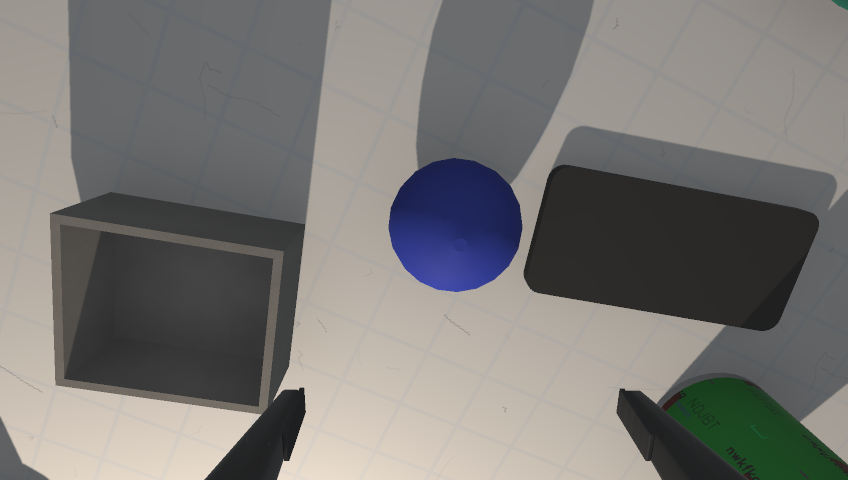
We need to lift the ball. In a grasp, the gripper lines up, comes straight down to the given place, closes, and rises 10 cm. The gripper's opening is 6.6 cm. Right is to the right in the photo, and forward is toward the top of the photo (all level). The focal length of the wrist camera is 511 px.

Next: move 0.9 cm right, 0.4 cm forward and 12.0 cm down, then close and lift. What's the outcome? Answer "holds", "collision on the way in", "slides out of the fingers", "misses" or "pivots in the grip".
holds

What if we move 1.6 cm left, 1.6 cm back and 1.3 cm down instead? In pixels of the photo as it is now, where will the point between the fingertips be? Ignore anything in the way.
(391, 424)

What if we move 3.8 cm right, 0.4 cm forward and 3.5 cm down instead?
(589, 310)

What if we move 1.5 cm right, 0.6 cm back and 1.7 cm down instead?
(516, 379)

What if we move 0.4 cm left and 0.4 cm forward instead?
(442, 384)

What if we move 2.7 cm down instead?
(453, 339)

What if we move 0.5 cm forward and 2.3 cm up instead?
(474, 456)
